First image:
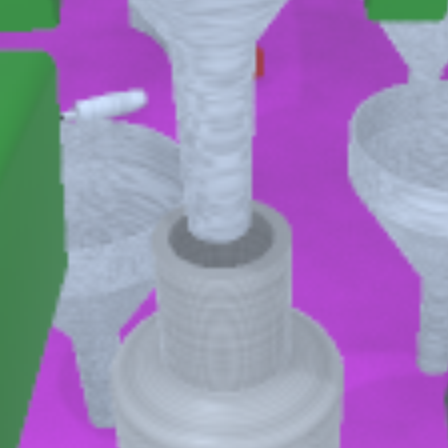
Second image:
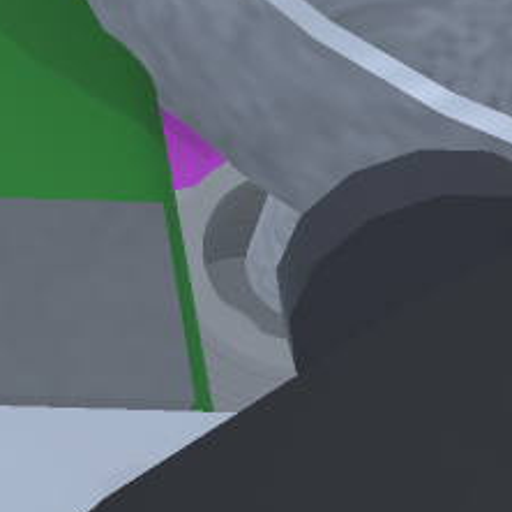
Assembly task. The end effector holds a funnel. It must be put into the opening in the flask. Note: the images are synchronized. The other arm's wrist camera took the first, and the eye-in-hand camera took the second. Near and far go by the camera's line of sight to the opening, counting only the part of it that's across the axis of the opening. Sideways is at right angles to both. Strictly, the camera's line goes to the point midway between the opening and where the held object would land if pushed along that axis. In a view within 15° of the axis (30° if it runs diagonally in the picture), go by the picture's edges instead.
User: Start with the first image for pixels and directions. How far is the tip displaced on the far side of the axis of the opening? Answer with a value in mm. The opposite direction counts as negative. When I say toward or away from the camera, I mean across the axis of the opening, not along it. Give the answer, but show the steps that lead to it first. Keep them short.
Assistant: The first image: tip at (219, 223), opening at (221, 235)
The second image: tip at (297, 268), opening at (289, 254)
Let g be the gap along the axis, d the offset away from the first image's camera, and s the offset to the right in the first image
s ≈ -0.3 mm
In the first image it looks 1.6 mm out along the axis: 0.81 g + 0.59 d = 1.6
In the second image it looks -0.6 mm out along the axis: 0.42 g - 0.76 d - 0.5 s = -0.6
Solving: g = 0.9 mm, d = 1.5 mm
Answer: 1.5
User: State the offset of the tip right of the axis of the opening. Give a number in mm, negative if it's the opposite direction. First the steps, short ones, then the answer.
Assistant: Tip at (219, 223), opening at (221, 235)
Gap along the axis ≈ 0.9 mm
Pushed straight in, it lands at (219, 229)
Its miss has a component of 2.2 px left
Scale that way ≈ 7.58 px/mm
Offset = 2.2 / 7.58 = 0.3 mm
Answer: -0.3
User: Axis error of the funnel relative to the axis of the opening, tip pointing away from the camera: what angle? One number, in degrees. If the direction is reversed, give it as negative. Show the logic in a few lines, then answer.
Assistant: Tip at (219, 223)
20 mm back along its center line: (214, 89)
If it were straight, that would be at (214, 89)
The difference has a component of 0.0 px towards the camera
At about 3.85 px/mm, that's 0.0 / 3.85 = 0.0 mm
Its rear end leans asin(0.0 / 20) = 0° that way
Answer: 0
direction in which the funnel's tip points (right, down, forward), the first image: [0.03, 0.82, 0.58]
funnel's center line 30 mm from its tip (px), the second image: (406, 85)
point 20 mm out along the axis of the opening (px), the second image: (352, 144)
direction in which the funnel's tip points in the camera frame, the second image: [-0.01, 0.51, 0.86]
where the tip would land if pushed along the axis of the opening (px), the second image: (295, 272)
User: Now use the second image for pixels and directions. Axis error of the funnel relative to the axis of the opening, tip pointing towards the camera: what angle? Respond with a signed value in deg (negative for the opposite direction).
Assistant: 0
